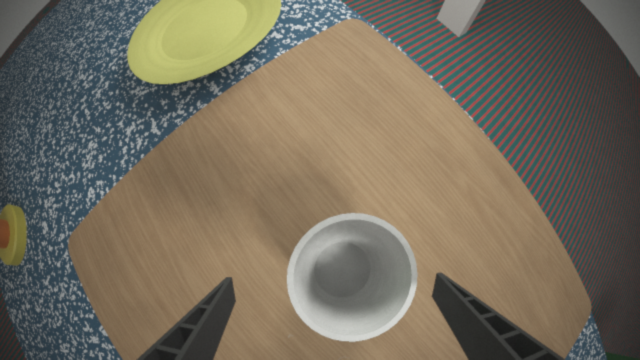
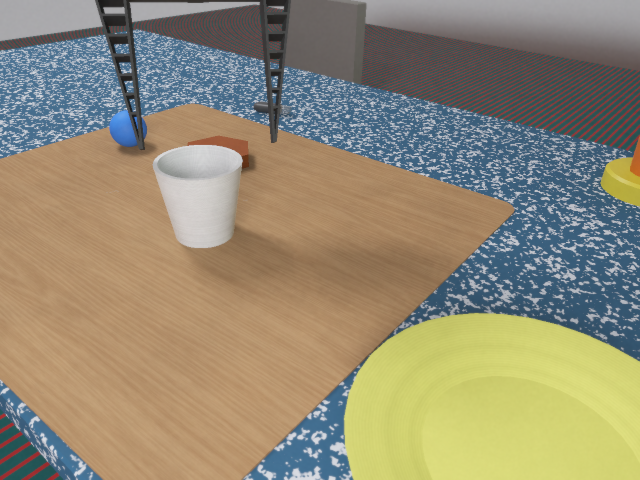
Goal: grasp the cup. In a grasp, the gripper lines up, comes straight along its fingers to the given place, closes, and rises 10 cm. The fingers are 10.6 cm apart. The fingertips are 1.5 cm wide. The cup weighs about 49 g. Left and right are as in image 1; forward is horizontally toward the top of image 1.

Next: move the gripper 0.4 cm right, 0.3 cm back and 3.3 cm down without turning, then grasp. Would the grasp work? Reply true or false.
true

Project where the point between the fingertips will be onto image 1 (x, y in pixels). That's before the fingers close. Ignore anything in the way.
[339, 288]

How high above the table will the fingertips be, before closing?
4.8 cm

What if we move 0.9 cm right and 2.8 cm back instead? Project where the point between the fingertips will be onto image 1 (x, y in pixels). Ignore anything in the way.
[353, 343]

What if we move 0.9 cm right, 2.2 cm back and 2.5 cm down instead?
[349, 320]
